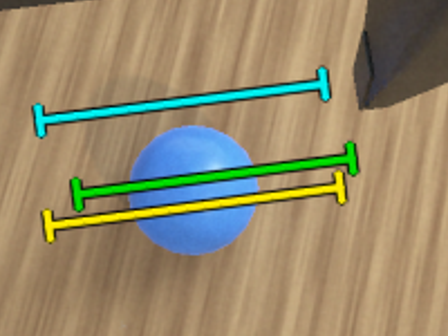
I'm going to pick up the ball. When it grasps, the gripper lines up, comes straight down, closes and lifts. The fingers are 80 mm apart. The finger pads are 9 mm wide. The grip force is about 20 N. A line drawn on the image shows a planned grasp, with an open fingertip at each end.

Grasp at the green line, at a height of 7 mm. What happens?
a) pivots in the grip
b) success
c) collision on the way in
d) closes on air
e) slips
b
